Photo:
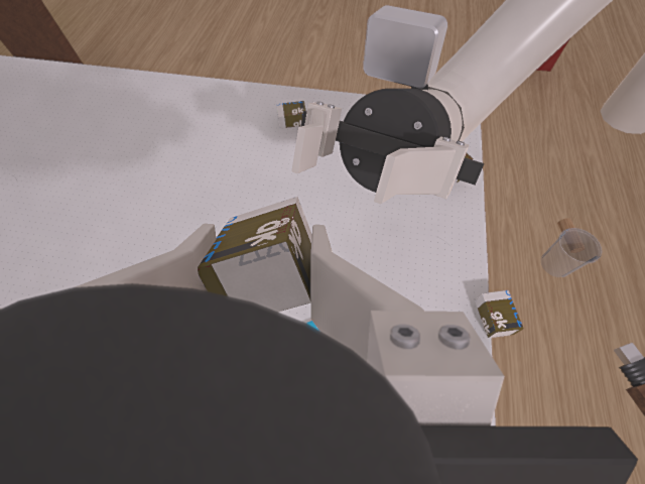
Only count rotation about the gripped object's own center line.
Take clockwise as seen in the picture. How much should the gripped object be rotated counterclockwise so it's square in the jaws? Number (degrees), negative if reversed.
-19

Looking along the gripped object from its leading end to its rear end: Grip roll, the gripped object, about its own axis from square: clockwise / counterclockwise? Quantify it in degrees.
19° clockwise

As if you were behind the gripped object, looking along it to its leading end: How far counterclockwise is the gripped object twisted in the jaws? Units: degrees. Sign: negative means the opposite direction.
19

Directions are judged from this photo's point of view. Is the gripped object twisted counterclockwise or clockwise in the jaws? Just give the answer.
Counterclockwise
